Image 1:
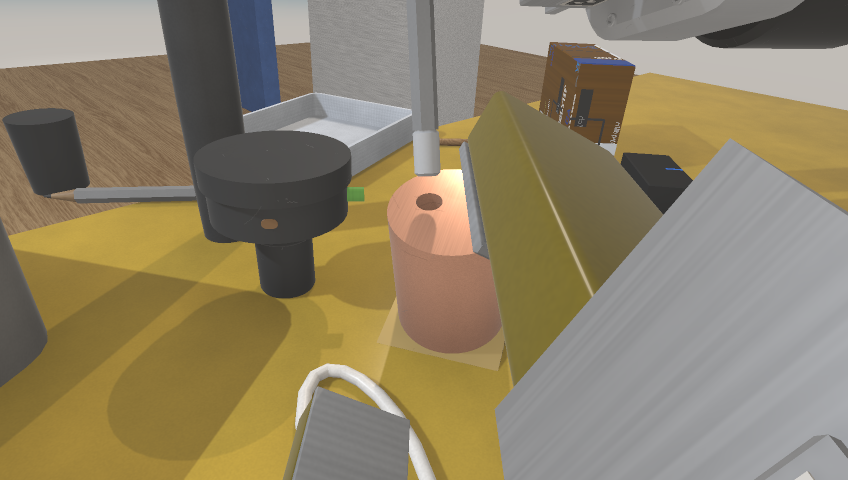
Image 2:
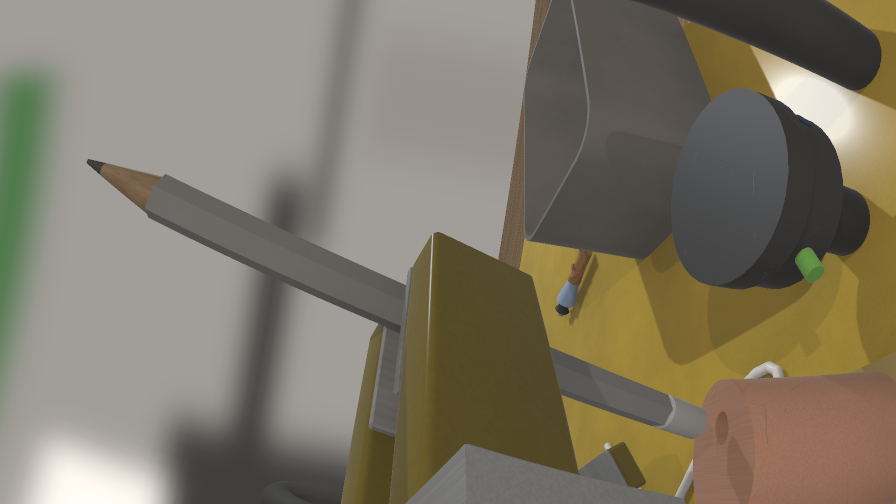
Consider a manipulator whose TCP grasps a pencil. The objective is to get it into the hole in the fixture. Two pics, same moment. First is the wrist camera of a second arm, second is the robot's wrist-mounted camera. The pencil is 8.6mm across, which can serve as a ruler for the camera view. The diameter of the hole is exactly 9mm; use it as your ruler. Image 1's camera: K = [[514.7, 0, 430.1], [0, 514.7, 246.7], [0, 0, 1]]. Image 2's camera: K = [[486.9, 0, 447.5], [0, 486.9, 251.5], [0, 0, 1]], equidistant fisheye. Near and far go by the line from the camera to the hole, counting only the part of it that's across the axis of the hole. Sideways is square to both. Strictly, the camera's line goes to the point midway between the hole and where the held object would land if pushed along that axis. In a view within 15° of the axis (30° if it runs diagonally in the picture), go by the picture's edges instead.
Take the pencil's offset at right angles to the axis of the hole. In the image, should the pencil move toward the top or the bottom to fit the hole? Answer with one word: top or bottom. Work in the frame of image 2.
bottom
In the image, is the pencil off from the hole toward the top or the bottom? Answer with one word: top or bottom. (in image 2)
top
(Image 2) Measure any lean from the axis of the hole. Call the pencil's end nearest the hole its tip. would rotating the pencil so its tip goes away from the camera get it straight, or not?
no
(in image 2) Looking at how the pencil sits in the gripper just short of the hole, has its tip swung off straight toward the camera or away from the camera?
Its tip has swung 31° away from the camera.
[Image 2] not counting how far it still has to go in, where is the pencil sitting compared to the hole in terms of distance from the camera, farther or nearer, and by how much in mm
nearer, 2.8 mm
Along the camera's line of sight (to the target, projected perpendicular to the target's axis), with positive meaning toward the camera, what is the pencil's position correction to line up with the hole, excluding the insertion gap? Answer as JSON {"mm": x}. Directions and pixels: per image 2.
{"mm": -2.8}
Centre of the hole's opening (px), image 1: (429, 201)
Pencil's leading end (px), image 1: (427, 175)
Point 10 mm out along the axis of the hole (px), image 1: (428, 178)
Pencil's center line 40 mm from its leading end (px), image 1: (422, 47)
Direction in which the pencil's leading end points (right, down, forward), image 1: [0.04, 0.98, 0.21]
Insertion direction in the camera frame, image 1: [0.03, 0.70, 0.71]
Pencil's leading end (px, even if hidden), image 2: (696, 423)
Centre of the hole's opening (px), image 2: (721, 428)
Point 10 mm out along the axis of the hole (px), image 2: (687, 429)
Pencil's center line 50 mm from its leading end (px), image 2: (543, 366)
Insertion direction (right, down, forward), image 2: [0.99, 0.03, -0.17]
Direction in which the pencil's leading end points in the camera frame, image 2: [0.88, 0.41, 0.24]
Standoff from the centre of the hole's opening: 8.5 mm
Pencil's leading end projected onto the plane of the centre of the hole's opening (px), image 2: (725, 422)
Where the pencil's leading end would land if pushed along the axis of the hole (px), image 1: (428, 195)
